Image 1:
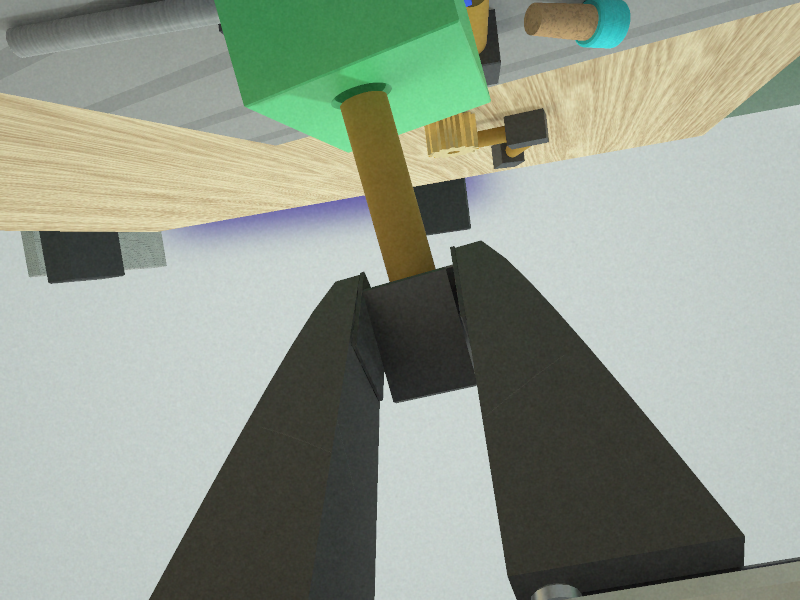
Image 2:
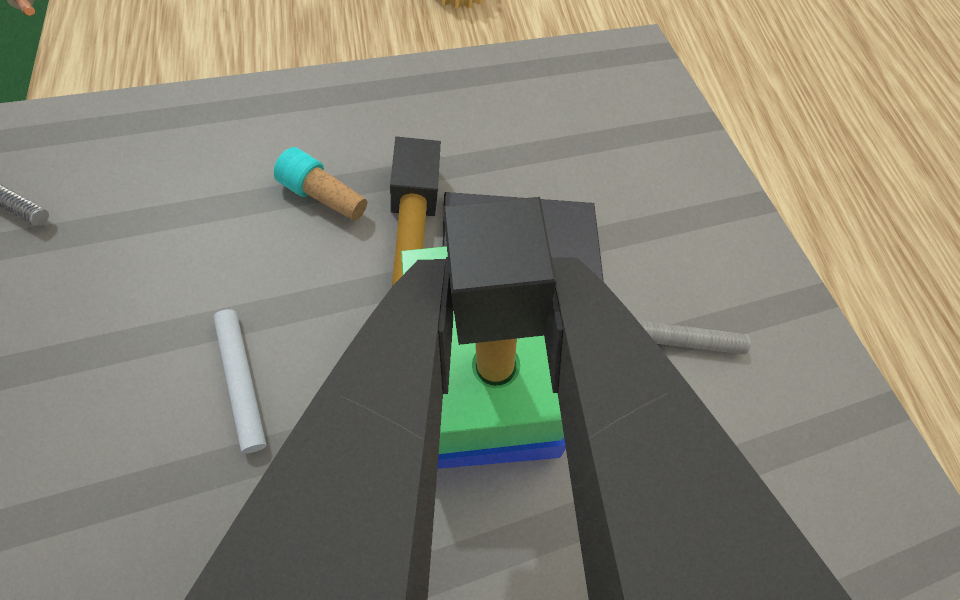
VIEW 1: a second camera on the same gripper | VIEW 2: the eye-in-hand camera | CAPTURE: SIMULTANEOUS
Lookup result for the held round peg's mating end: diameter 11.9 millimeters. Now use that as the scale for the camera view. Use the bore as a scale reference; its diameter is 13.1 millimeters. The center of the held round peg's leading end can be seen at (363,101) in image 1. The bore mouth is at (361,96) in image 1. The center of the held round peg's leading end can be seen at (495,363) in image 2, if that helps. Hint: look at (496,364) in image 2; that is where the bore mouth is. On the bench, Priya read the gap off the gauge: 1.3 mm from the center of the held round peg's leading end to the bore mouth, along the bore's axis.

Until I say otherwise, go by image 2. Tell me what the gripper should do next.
It's lined up and straight, so push it straight in.
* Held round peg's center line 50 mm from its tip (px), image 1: (418,297)
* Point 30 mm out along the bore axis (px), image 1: (394,215)
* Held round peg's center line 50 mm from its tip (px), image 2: (496,291)
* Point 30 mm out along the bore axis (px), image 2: (497,327)
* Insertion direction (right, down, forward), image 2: [0.02, 0.44, 0.90]
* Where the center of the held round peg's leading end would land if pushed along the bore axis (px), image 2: (495,364)
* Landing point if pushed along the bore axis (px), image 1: (362,96)
